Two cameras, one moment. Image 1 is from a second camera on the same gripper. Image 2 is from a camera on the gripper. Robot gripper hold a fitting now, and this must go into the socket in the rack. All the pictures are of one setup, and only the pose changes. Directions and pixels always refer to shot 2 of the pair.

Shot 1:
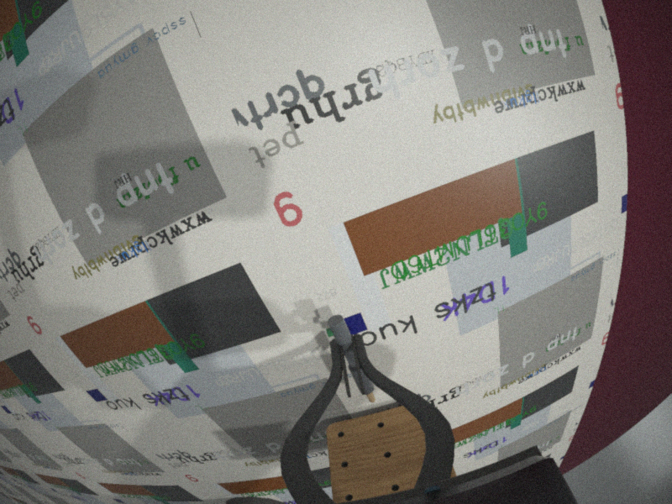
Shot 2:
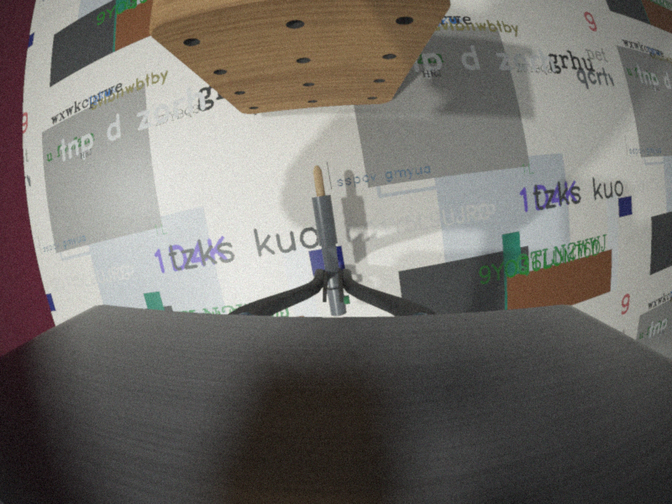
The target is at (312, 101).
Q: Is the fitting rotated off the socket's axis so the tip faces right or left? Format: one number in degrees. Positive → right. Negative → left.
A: -4
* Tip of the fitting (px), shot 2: (316, 165)
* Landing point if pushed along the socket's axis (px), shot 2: (312, 100)
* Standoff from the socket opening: 29.7 mm

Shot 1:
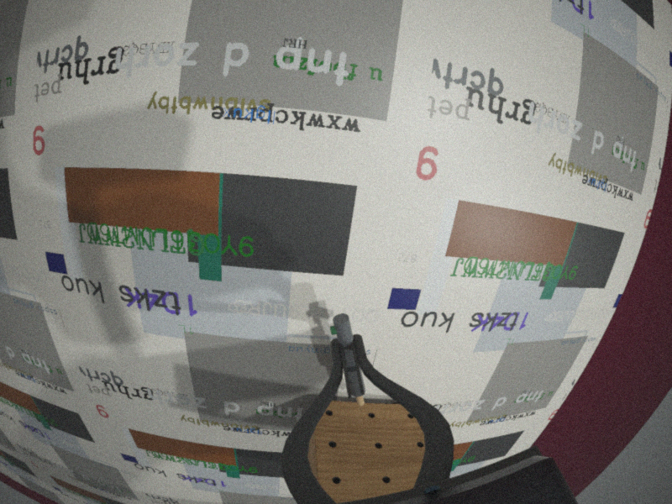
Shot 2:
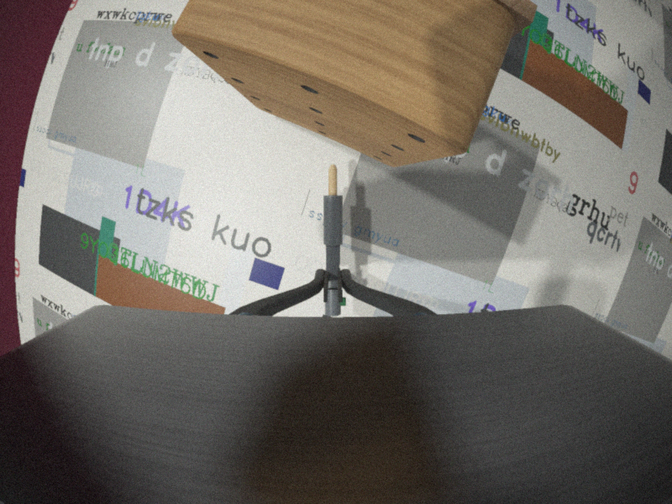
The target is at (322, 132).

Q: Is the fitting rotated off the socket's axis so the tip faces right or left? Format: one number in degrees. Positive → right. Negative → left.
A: -24
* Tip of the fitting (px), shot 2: (332, 164)
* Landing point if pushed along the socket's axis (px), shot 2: (343, 141)
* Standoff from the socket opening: 11.1 mm

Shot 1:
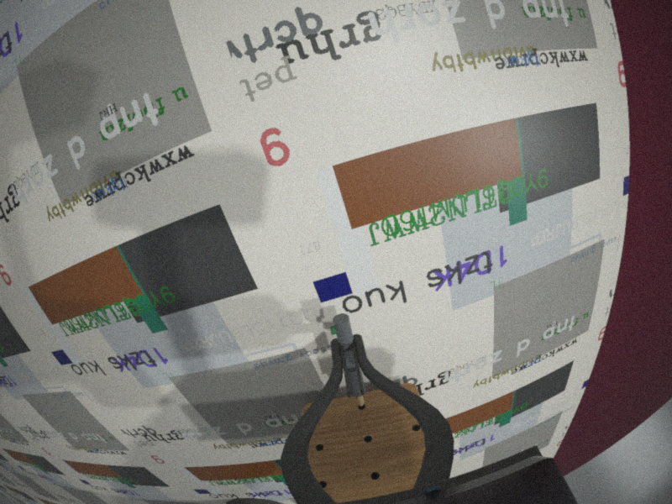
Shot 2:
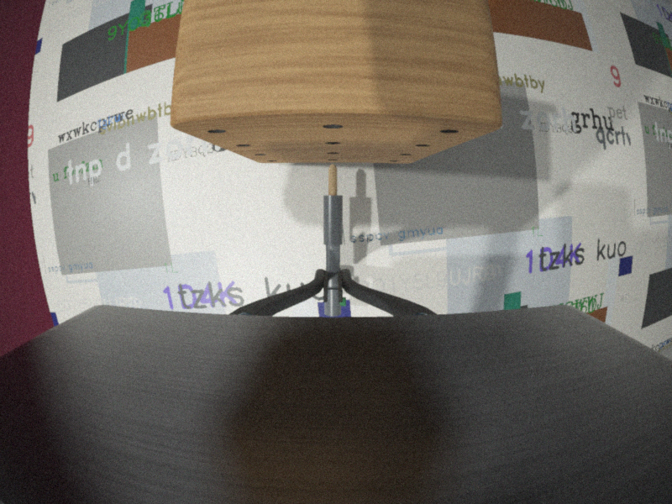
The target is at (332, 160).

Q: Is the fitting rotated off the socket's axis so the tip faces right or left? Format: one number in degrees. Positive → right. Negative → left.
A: 0
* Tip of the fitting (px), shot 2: (332, 164)
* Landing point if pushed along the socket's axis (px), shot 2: (332, 160)
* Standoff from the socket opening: 2.0 mm

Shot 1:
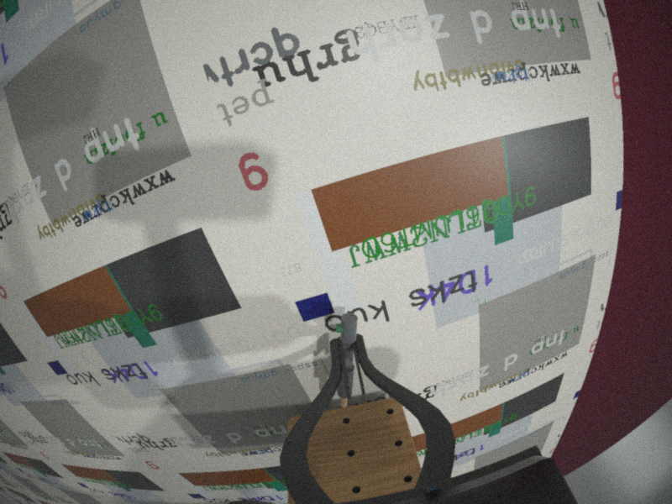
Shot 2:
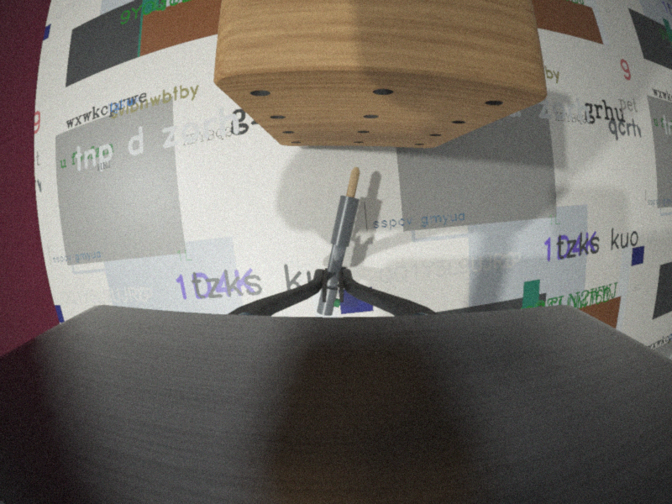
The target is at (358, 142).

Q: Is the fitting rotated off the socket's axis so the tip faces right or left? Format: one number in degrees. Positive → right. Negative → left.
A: 12
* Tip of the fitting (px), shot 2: (356, 167)
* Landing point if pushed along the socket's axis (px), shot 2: (356, 143)
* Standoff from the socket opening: 10.6 mm
